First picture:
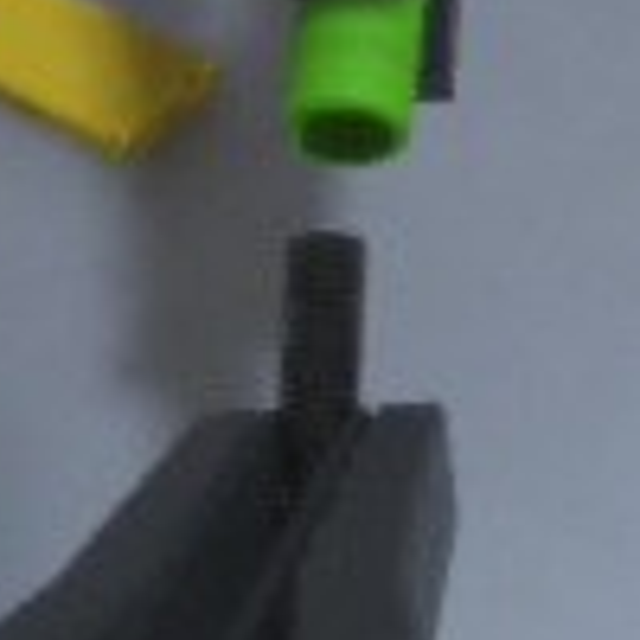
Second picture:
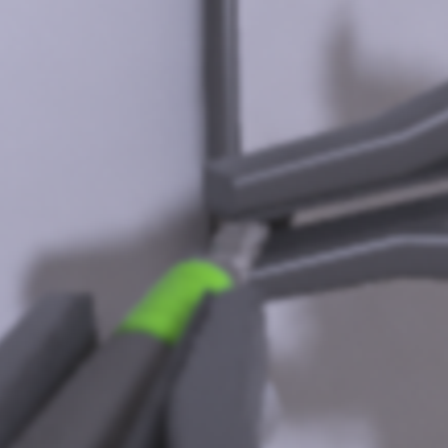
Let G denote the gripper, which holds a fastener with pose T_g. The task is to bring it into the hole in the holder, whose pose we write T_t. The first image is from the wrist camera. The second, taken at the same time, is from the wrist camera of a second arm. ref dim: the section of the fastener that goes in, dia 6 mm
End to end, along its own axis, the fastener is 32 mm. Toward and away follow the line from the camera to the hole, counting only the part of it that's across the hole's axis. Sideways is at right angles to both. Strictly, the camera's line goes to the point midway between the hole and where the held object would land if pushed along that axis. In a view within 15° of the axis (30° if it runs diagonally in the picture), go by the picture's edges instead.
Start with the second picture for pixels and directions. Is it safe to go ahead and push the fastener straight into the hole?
Not yet. Swing the fastener's rear end 6° right, pivoting on its tip. Then guide it straight in.
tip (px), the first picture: (327, 241)
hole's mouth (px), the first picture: (344, 136)
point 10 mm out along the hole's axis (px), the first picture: (331, 261)
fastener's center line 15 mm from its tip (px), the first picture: (317, 450)
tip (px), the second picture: (220, 277)
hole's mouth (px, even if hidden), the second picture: (198, 300)
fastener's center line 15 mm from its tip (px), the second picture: (240, 237)
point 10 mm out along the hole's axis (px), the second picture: (222, 270)
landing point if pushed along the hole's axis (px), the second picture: (199, 303)
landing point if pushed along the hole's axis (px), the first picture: (339, 135)
